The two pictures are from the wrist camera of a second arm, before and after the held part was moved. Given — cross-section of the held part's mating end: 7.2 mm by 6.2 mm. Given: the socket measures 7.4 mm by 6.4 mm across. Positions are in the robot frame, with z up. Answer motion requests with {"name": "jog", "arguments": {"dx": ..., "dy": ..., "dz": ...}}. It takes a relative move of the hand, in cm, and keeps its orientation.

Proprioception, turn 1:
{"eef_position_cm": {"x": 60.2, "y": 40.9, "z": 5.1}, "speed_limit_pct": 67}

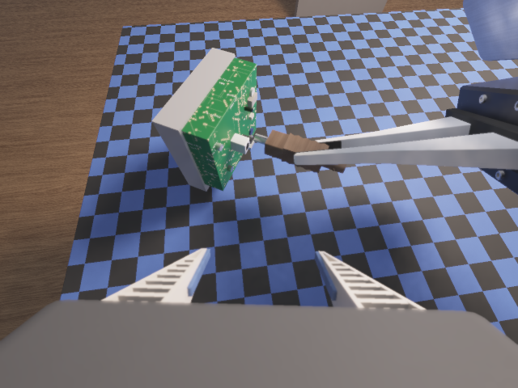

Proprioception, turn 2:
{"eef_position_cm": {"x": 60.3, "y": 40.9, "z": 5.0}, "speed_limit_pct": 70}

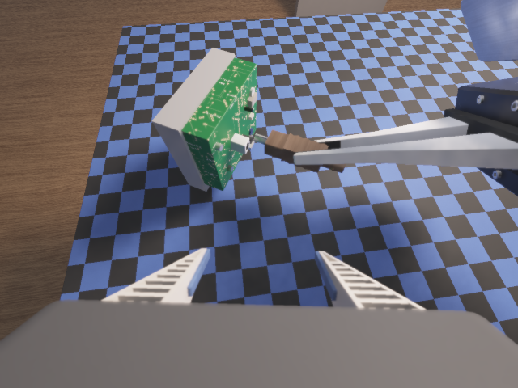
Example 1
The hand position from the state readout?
{"x": 60.3, "y": 40.9, "z": 5.0}
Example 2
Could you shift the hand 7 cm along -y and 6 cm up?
{"name": "jog", "arguments": {"dx": 0.0, "dy": -7.0, "dz": 6.0}}
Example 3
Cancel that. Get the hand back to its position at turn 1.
{"name": "jog", "arguments": {"dx": -0.1, "dy": 0.0, "dz": 0.1}}
